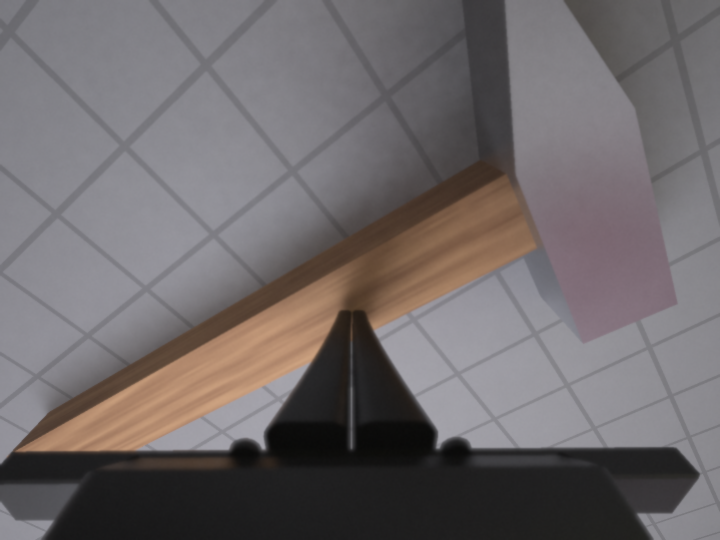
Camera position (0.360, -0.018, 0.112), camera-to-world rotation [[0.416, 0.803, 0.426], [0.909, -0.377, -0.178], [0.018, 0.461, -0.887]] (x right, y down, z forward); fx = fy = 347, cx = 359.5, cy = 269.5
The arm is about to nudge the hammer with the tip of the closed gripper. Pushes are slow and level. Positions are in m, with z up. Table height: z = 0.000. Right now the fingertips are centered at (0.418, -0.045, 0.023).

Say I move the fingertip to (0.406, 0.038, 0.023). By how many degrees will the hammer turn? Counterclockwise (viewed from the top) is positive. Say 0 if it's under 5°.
0

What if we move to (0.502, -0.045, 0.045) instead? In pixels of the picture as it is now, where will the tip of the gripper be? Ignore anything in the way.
(451, 531)
